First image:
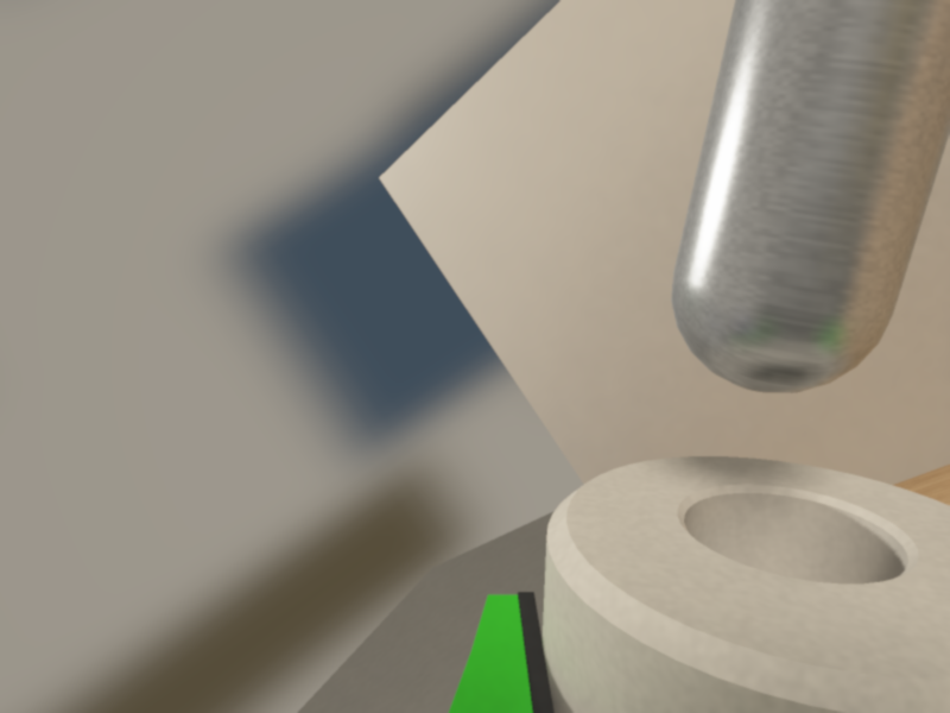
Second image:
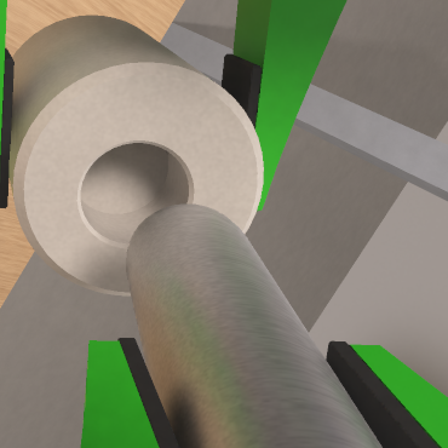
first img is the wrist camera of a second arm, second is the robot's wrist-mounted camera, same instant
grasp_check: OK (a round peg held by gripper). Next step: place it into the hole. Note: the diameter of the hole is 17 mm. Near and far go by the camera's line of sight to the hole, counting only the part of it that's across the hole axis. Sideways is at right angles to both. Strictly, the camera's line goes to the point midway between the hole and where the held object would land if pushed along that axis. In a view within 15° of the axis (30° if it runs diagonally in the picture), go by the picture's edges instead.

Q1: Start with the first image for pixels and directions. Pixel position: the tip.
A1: (752, 386)

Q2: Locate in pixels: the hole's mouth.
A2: (790, 526)

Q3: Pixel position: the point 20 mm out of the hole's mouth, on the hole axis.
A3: (820, 286)

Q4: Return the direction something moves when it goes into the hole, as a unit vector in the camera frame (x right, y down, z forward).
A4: [-0.01, 0.98, 0.22]

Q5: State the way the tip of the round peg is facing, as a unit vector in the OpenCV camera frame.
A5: [-0.15, 0.95, 0.26]

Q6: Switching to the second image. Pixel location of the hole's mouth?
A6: (135, 195)

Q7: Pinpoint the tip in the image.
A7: (179, 242)

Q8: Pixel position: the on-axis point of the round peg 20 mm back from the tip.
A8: (208, 312)

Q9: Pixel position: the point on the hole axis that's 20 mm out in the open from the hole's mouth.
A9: (172, 257)

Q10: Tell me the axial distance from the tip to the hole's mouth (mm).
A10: 11.5

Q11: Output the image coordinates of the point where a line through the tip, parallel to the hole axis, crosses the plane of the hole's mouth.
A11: (157, 208)

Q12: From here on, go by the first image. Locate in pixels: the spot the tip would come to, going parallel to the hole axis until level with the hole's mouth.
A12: (738, 516)

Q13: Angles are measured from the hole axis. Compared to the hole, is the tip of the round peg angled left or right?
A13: Left.

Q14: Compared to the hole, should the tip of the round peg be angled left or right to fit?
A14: Right.

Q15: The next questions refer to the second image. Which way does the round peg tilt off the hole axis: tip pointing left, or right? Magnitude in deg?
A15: 8° right

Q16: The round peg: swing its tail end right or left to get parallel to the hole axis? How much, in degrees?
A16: 8° right

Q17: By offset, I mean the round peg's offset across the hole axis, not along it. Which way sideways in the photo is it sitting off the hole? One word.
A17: right

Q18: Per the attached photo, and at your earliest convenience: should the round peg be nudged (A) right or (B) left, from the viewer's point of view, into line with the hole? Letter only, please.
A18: B
